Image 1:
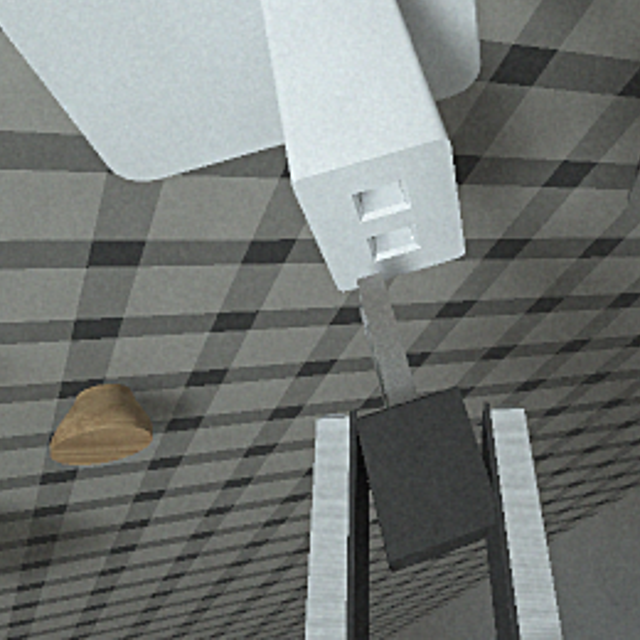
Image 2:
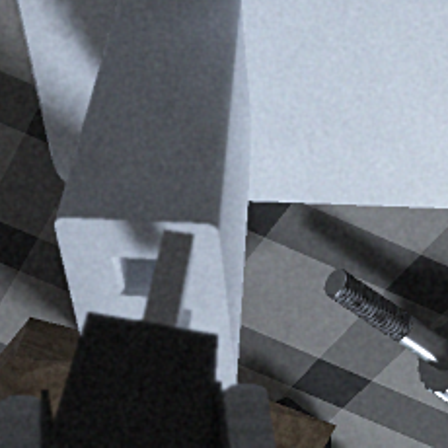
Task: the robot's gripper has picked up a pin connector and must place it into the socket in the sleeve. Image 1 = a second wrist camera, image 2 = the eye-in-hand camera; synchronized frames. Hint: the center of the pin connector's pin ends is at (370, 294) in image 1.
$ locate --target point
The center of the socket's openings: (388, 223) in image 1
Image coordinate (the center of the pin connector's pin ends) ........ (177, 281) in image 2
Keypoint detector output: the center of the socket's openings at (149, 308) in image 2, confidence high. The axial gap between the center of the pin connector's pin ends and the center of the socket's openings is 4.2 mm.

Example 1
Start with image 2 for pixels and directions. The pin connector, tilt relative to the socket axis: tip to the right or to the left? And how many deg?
right, 3 degrees

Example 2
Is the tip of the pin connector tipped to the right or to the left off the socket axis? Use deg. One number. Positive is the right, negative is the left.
3

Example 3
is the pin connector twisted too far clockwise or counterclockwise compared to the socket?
clockwise

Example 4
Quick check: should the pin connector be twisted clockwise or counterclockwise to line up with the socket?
counterclockwise

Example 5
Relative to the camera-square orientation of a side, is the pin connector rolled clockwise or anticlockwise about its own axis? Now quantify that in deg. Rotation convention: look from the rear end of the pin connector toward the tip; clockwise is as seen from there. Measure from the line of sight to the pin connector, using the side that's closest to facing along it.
anticlockwise, 8 degrees

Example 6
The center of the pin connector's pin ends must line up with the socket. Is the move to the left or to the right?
left

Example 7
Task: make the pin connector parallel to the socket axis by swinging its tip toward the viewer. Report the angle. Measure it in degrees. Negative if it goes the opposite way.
6

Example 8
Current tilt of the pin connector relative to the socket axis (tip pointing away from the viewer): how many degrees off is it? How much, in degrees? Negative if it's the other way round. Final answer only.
6

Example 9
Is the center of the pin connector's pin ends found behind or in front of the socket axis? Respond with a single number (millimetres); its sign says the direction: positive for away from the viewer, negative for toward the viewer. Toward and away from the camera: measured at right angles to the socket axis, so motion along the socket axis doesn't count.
-11.8

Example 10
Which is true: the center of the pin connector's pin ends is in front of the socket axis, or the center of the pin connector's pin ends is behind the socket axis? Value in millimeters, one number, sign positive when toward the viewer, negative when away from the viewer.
11.8
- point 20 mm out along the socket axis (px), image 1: (426, 363)
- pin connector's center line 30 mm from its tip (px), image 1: (434, 526)
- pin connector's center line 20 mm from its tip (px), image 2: (147, 428)
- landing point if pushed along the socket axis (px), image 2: (181, 253)
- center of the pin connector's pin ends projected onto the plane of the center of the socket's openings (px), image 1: (364, 268)

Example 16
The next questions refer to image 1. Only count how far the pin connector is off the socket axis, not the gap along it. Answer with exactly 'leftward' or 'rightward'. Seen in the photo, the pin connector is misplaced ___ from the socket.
leftward

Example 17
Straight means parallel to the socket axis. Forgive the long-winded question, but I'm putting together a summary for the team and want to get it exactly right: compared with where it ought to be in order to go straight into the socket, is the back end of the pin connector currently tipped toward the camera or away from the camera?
Away

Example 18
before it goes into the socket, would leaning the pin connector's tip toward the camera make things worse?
yes
